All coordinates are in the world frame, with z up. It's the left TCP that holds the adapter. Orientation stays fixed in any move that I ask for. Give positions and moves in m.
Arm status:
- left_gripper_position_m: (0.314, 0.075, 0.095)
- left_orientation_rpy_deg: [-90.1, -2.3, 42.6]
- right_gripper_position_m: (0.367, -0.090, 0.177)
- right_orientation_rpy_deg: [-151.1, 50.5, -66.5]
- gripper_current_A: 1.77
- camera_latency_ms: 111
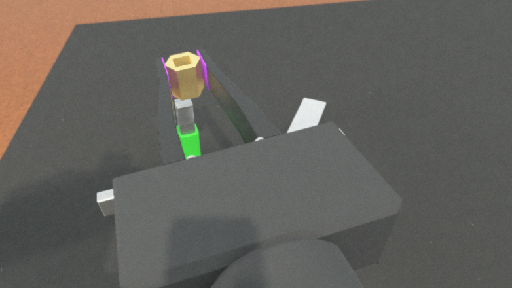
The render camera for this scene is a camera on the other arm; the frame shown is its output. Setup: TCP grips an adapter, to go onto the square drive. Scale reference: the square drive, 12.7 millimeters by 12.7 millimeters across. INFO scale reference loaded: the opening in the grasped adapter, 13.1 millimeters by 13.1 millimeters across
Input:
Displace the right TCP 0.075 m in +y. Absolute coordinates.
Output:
(0.367, -0.015, 0.177)
